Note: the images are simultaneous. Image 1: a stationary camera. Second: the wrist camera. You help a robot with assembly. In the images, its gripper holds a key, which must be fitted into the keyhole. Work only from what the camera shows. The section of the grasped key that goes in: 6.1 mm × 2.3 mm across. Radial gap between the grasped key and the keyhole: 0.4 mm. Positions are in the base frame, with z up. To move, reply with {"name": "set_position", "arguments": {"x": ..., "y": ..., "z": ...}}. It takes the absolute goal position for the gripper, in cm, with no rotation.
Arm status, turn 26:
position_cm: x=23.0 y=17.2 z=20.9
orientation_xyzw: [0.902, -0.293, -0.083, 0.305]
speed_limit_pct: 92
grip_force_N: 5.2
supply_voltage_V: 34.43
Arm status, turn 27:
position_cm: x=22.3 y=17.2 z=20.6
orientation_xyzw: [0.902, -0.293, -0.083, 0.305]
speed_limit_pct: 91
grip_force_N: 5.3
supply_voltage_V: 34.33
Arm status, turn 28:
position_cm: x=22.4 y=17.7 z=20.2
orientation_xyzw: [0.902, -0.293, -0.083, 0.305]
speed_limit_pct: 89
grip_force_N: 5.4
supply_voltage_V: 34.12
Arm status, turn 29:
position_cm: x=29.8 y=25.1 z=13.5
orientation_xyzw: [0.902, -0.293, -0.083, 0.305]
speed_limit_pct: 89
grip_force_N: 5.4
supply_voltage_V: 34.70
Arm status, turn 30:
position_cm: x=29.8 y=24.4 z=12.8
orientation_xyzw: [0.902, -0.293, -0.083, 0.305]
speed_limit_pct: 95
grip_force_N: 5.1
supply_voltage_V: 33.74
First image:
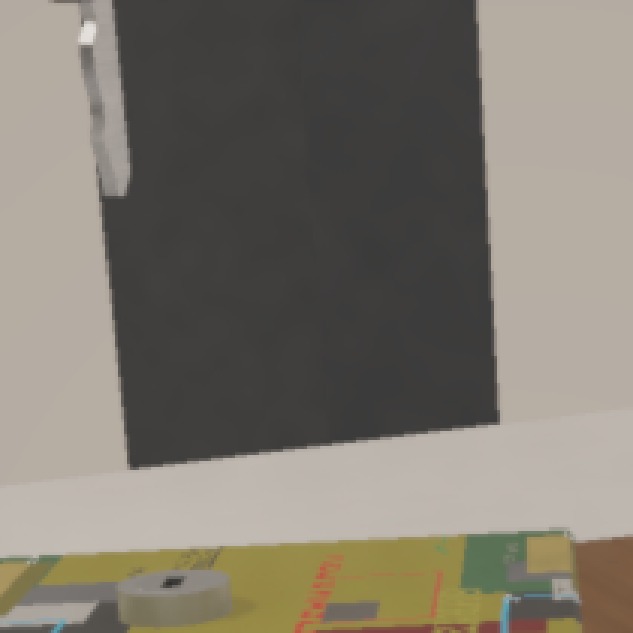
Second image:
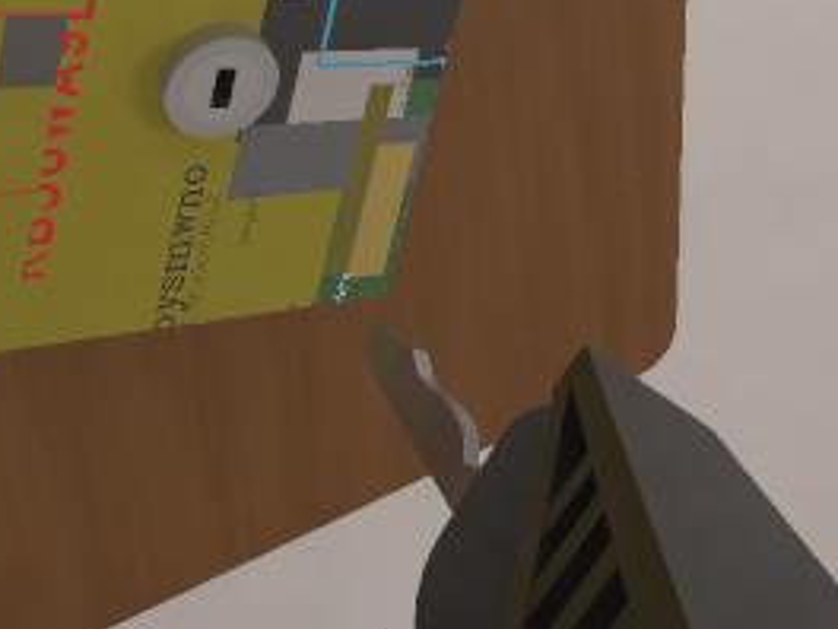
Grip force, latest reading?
5.1 N
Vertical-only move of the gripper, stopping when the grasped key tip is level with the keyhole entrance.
{"name": "set_position", "arguments": {"x": 29.8, "y": 24.4, "z": 7.0}}
